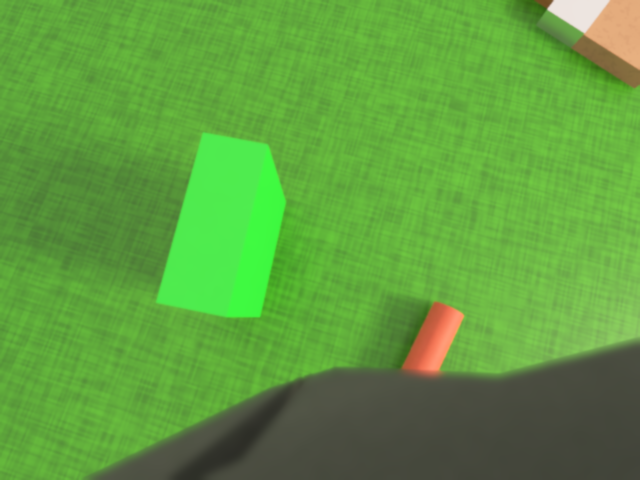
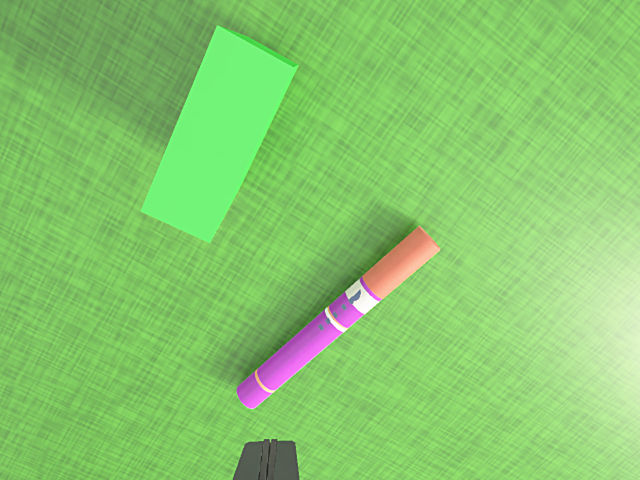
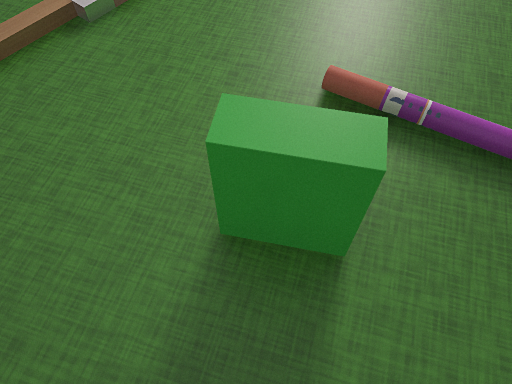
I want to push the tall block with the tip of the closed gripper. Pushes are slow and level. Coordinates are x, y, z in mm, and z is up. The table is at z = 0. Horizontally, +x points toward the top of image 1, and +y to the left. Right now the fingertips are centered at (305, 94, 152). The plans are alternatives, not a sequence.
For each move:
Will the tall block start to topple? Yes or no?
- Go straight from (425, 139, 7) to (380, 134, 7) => No
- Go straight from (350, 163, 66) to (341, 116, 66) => Yes
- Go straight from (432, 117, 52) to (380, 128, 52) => No
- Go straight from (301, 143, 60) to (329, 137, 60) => No
